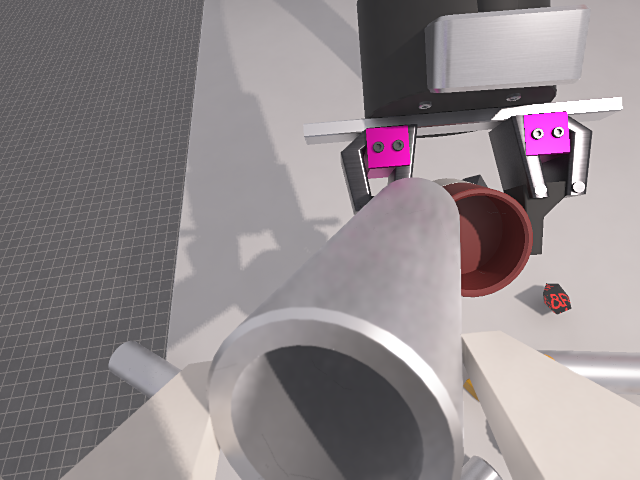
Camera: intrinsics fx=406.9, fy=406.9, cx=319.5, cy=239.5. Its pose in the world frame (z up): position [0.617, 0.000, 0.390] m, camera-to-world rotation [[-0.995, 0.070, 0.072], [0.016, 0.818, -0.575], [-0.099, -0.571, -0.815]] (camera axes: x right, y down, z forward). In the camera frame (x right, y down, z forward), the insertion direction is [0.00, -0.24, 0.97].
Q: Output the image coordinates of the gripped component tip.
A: x=412, y=222
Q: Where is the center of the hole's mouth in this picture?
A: x=476, y=244
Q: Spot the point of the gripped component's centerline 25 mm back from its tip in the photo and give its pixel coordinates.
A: x=404, y=240
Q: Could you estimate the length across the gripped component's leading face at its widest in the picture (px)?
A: 92
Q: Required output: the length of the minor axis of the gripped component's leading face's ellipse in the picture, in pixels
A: 87
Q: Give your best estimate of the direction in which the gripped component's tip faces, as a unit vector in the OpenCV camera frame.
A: [0.31, -0.28, 0.91]
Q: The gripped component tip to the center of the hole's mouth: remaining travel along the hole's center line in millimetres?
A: 6 mm
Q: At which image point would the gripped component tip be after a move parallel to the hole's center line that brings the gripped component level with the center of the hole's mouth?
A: x=409, y=219
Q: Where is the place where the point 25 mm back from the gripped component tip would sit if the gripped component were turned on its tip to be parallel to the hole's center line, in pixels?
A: x=429, y=237
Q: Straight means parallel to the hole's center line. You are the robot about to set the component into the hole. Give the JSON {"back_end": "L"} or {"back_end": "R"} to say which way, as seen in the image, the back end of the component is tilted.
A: {"back_end": "L"}
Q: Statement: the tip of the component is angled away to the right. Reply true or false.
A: true
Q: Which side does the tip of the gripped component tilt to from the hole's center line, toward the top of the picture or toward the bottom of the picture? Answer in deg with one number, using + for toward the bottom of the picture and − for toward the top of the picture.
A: -3
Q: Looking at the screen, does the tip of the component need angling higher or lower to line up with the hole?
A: Lower
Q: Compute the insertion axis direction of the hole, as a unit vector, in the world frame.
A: [0.06, -0.75, -0.65]
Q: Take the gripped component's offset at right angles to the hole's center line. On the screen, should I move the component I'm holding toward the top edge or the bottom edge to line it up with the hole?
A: bottom
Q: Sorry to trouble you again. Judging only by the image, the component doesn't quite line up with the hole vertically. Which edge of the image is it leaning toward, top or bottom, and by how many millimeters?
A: Top, 10 mm
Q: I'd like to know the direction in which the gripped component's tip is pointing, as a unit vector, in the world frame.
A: [-0.26, -0.74, -0.62]
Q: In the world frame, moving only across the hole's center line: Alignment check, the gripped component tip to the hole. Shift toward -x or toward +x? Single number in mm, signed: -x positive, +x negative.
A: 27
